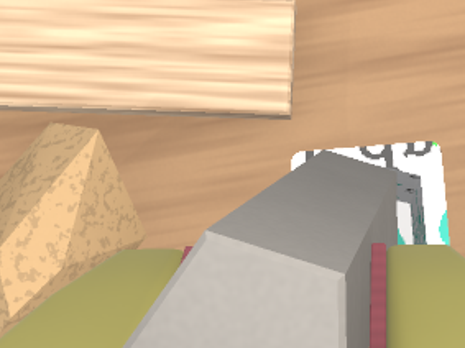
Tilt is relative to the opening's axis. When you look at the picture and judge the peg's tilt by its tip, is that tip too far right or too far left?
The tip is too far right.
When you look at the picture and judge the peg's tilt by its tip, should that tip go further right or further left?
The tip should go further left.
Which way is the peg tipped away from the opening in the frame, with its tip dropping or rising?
rising
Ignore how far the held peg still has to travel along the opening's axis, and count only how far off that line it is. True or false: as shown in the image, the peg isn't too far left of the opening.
False
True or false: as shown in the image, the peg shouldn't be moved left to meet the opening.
True
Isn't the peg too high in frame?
Yes
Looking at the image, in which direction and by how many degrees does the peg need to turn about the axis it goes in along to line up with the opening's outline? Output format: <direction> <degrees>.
counterclockwise 4
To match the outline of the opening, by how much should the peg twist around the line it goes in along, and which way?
Anticlockwise, 4°.
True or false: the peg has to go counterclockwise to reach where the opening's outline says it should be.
True.
